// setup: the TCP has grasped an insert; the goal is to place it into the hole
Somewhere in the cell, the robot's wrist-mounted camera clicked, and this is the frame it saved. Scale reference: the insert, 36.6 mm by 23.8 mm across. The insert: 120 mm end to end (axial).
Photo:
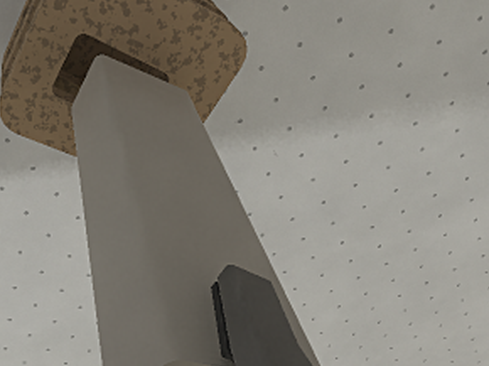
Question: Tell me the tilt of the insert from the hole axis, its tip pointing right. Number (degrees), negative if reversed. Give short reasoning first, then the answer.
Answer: Tip at (130, 102)
50 mm back along its center line: (155, 187)
If it were straight, that would be at (158, 183)
The difference has a component of 3.9 px left
At about 3.6 px/mm, that's 3.9 / 3.6 = 1.1 mm
Its back end leans asin(1.1 / 50) = 1° that way, so its tip points right
So: 1
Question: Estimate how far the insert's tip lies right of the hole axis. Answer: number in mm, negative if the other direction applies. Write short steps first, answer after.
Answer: Tip at (130, 102), hole at (111, 84)
Gap along the axis ≈ 8.4 mm
Pushed straight in, it lands at (126, 92)
Its miss has a component of 12.5 px right
Scale that way ≈ 2.8 px/mm
Offset = 12.5 / 2.8 = 4.5 mm
So: 4.5
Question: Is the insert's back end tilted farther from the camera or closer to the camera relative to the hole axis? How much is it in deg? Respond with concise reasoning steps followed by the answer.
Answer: Tip at (130, 102)
50 mm back along its center line: (155, 187)
If it were straight, that would be at (158, 183)
The difference has a component of 2.6 px farther from the camera
At about 2.89 px/mm, that's 2.6 / 2.89 = 0.9 mm
Its back end leans asin(0.9 / 50) = 1° that way, so its tip points closer to the camera
So: 1 degree farther
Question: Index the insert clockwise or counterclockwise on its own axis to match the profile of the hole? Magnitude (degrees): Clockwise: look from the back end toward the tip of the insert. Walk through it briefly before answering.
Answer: Across its tip, its midline runs from (82, 83) to (174, 120)
Matched to the hole, that would run from (83, 81) to (173, 122)
So it's rolled about 2° counterclockwise
So: 2 degrees clockwise
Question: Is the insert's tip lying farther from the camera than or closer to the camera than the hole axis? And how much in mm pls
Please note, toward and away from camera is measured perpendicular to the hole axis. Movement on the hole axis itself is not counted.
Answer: 4.9 mm farther
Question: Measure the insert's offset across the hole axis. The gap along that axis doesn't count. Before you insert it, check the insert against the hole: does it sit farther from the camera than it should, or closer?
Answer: Farther
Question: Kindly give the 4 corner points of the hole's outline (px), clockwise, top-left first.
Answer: (79, 30), (172, 76), (138, 131), (48, 93)
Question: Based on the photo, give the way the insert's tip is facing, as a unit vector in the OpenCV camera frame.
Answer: [-0.14, -0.64, 0.75]
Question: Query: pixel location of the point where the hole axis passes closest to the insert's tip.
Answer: (114, 94)
